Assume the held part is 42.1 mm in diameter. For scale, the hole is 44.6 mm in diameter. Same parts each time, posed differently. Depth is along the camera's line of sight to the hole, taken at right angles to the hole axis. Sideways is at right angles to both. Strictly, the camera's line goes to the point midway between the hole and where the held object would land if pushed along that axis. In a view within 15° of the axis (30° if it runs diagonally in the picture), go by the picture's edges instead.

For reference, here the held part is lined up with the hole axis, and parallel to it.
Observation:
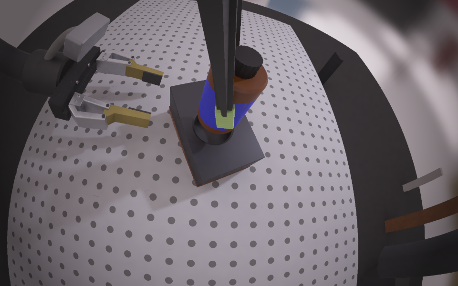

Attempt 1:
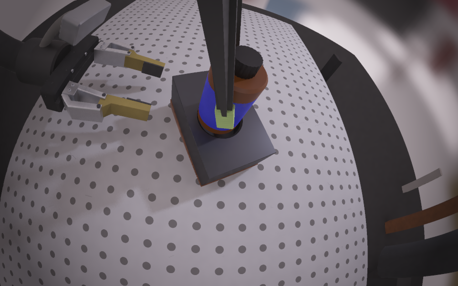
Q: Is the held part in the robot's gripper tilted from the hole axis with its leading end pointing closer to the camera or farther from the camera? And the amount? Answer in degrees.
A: 1.3° farther
